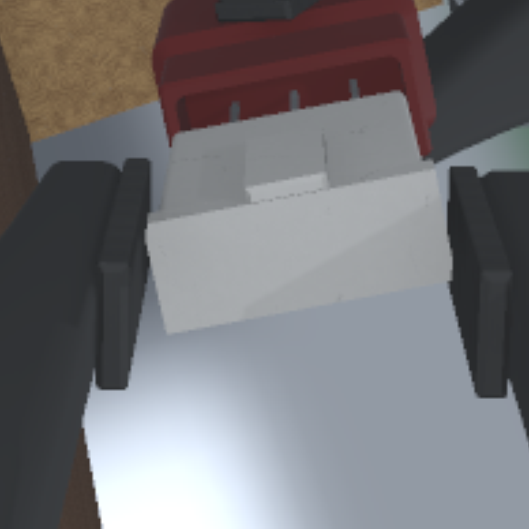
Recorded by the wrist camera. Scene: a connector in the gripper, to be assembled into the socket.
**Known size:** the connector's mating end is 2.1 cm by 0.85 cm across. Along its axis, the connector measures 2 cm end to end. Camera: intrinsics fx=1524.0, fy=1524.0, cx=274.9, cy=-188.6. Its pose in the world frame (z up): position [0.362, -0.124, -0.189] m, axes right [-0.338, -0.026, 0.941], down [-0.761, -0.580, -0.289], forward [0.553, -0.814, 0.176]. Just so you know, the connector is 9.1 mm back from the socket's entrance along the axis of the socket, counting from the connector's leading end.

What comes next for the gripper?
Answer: It's lined up and straight, so slide it straight in.
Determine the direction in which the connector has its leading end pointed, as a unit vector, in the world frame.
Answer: [0.66, -0.72, 0.22]
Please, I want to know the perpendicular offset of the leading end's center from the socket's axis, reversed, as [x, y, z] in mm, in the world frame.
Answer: [-0.1, -0.1, 0.0]
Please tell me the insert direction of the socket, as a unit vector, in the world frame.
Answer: [0.66, -0.72, 0.22]
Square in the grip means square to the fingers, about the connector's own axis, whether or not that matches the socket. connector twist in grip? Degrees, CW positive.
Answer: -13°
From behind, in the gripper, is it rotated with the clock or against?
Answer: against
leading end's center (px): (296, 156)
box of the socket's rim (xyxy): [173, 53, 416, 188]
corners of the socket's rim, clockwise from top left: (173, 97), (398, 53), (416, 145), (193, 188)
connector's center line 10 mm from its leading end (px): (297, 200)
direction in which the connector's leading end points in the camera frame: [0.00, -0.14, 0.99]
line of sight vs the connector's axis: 21°
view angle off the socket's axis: 20°
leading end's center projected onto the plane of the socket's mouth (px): (295, 120)
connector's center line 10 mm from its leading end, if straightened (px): (298, 200)
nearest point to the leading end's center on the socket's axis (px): (296, 157)
